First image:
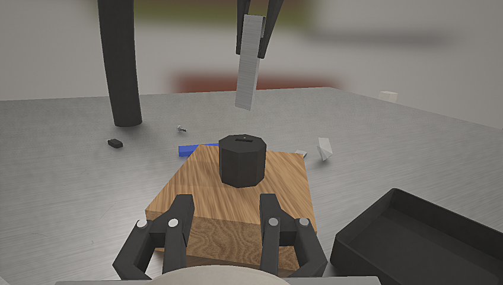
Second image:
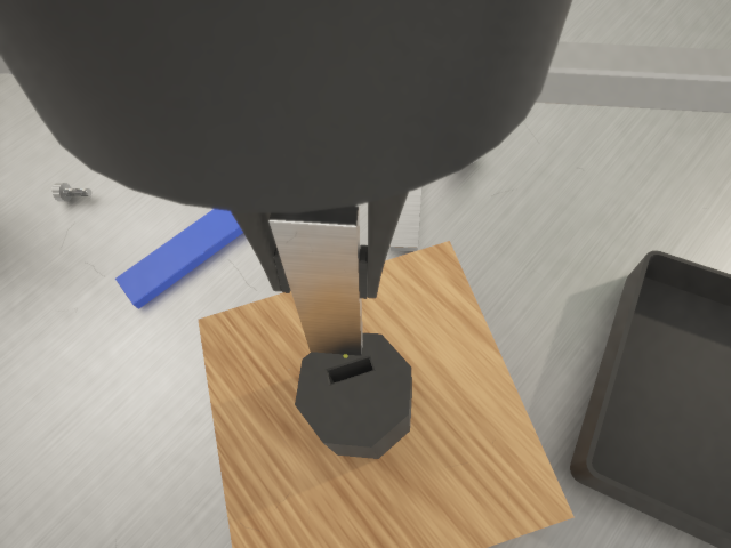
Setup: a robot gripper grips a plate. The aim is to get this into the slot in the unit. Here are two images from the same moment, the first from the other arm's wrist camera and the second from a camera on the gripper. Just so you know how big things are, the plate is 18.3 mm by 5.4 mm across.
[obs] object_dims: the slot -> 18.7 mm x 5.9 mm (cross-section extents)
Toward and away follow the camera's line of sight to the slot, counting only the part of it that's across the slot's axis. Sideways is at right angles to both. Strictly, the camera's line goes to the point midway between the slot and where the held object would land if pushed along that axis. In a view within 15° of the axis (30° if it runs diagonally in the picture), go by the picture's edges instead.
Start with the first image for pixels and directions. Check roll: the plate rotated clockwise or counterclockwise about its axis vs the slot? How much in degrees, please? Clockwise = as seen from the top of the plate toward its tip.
Clockwise, 21°
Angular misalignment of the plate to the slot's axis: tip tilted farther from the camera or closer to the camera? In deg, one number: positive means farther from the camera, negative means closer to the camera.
1
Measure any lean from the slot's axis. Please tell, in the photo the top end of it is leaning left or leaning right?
right
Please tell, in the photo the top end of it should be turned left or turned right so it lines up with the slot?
left
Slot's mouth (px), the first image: [243, 140]
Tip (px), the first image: [243, 107]
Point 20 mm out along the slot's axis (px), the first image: [244, 122]
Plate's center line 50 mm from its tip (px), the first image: [250, 55]
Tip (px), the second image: [336, 346]
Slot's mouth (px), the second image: [349, 370]
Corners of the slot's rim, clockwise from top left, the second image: [326, 370], [369, 356], [373, 369], [330, 383]
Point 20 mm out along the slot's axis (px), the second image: [343, 355]
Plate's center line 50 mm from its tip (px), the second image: [325, 282]
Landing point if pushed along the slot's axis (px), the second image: [348, 373]
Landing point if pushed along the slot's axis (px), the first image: [242, 140]
